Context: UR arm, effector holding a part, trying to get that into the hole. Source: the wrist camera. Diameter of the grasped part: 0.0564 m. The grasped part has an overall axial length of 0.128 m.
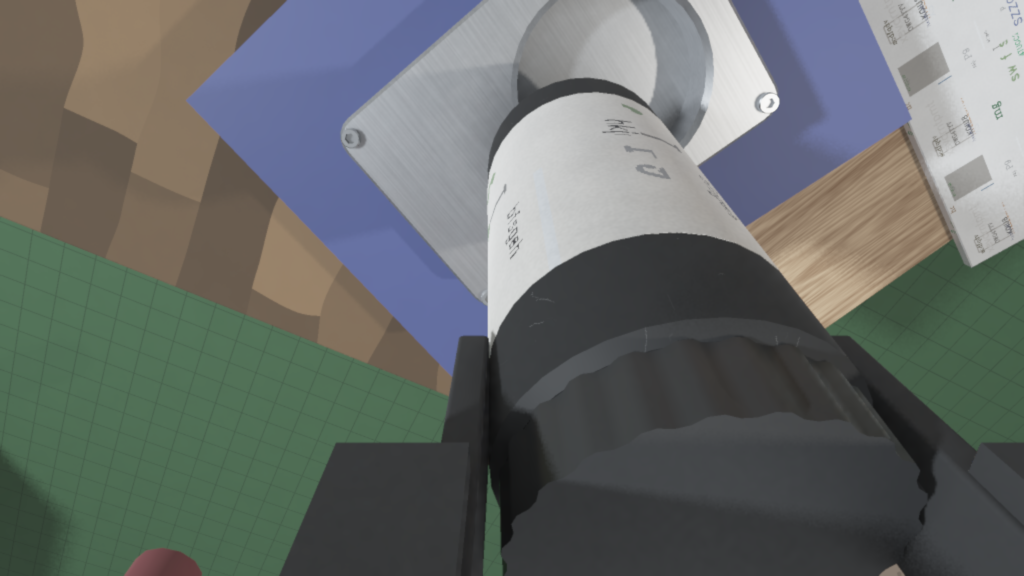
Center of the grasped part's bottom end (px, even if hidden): [576, 167]
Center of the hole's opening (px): [611, 86]
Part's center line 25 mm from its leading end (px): [588, 202]
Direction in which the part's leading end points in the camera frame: [-0.04, -0.57, 0.82]
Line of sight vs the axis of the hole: 11°
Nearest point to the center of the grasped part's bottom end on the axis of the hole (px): [623, 92]
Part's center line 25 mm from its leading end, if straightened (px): [586, 187]
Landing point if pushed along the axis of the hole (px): [570, 154]

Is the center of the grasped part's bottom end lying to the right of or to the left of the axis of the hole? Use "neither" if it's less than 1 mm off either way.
Left

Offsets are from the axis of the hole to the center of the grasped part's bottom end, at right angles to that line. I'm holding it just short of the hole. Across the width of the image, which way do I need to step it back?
To the right.

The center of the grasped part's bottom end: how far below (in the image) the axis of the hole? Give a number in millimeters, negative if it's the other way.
23

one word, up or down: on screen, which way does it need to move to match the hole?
up

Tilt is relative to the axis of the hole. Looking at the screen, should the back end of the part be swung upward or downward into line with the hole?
upward

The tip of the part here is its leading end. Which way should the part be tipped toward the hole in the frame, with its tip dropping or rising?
dropping

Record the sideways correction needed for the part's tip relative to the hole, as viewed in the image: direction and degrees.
Right, 2°
